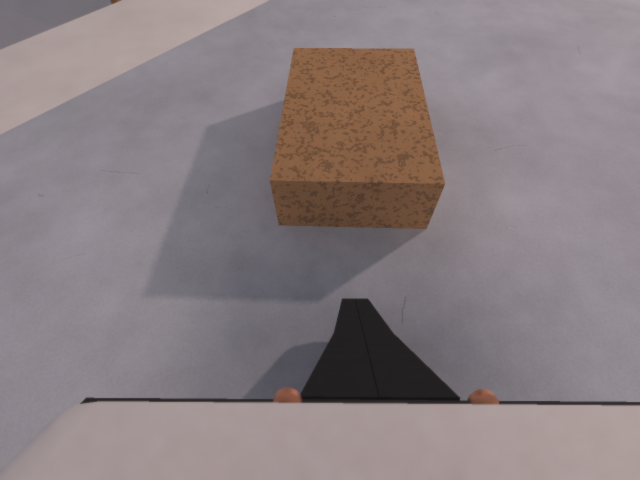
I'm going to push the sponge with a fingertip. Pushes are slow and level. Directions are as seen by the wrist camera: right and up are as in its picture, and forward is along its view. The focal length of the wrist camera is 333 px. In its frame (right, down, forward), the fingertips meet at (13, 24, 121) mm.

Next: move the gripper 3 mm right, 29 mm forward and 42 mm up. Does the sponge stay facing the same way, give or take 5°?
Yes

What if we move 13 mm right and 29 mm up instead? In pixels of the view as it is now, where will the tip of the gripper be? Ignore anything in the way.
(389, 226)

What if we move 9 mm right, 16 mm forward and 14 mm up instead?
(371, 265)
